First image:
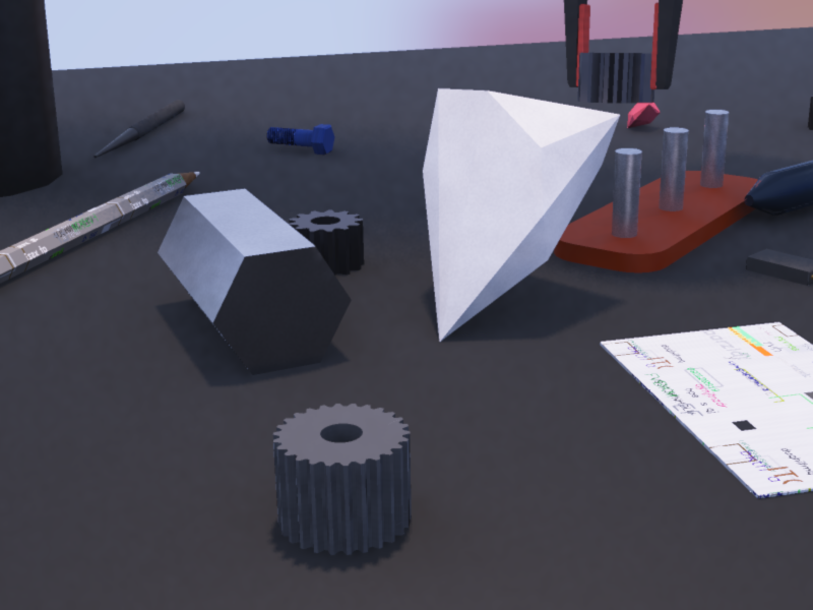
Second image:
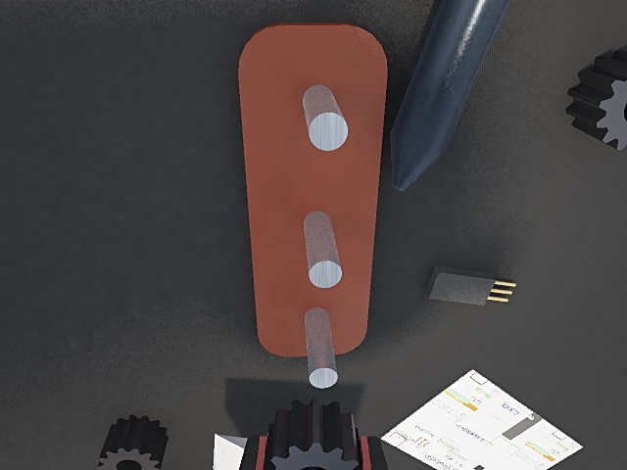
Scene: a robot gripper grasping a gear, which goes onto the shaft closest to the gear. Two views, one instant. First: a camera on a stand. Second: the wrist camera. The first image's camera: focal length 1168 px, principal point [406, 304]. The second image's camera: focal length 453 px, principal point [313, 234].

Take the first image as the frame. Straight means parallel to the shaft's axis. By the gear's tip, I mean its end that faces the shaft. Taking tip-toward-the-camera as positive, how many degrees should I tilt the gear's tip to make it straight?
-9 degrees
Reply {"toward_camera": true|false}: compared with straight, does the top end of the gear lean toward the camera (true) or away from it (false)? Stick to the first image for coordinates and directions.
{"toward_camera": false}
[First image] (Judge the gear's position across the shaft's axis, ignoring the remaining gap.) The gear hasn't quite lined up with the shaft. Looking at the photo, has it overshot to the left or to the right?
It has overshot to the left.
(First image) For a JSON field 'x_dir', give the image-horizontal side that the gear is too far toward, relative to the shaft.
left
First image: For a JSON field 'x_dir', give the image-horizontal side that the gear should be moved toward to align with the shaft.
right
